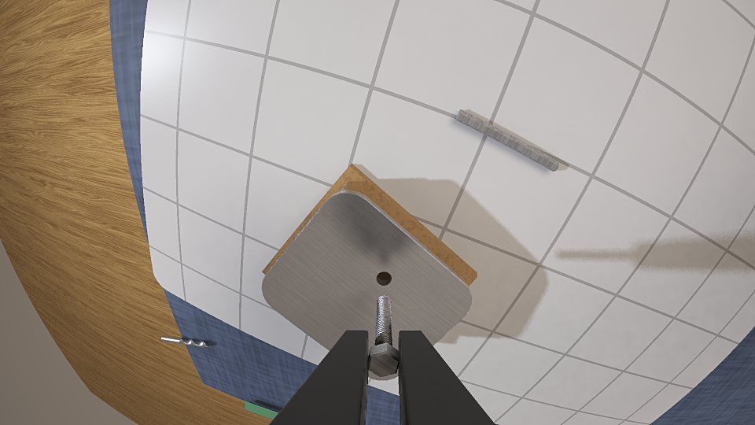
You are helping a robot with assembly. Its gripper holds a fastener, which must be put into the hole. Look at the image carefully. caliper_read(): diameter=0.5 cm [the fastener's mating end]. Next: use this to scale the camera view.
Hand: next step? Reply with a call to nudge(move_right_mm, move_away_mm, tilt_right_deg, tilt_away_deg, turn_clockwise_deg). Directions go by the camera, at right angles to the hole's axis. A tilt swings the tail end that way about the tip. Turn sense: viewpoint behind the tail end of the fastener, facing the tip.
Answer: nudge(0.0, 0.1, 0, 0, 0)
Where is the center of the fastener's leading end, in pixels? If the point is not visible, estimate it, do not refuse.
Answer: (383, 301)
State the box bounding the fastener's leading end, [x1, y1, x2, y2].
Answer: [376, 295, 390, 307]
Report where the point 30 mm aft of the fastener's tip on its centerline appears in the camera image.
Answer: (383, 351)
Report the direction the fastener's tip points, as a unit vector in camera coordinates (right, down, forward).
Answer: [0.02, -0.23, 0.97]
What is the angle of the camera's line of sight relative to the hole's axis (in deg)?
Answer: 24°
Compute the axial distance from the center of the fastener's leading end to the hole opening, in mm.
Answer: 19.7 mm
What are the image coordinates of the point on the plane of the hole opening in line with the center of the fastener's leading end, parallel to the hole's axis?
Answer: (383, 278)
